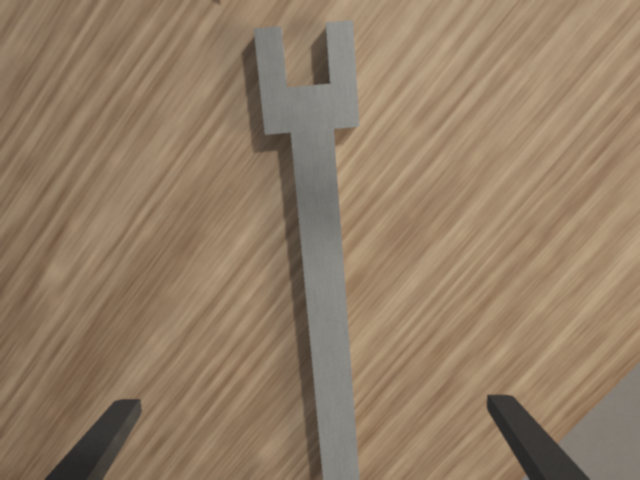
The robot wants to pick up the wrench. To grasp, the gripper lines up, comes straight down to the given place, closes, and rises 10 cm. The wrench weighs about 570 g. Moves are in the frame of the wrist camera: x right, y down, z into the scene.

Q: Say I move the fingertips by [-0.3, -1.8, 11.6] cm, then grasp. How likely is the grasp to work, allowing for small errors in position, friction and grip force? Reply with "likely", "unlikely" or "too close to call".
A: unlikely

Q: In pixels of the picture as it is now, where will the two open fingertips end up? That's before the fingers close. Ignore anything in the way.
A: [219, 293] and [402, 291]
